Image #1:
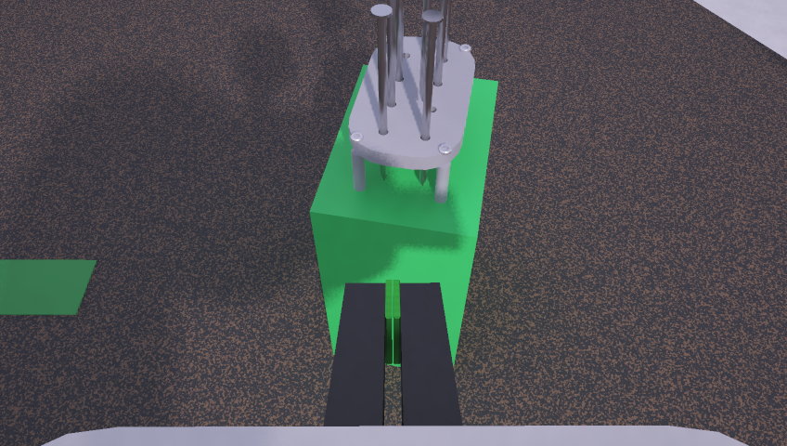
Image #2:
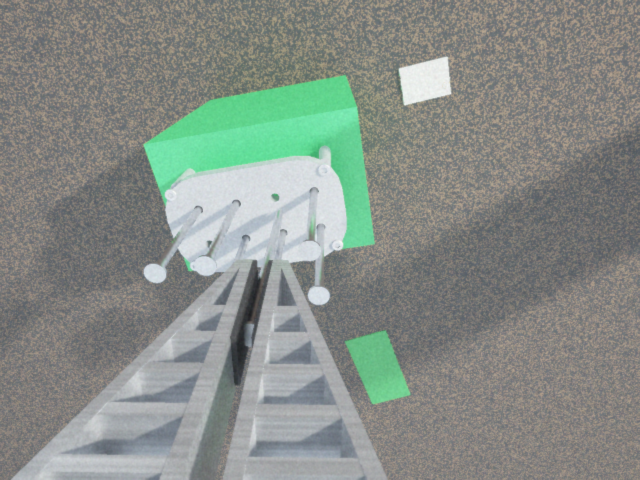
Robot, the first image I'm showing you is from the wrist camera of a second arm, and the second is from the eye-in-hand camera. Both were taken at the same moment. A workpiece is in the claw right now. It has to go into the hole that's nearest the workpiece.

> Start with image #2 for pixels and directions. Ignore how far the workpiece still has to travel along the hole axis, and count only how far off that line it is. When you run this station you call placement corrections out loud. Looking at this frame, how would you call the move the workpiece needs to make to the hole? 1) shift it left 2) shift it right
1
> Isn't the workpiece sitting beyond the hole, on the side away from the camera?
Yes
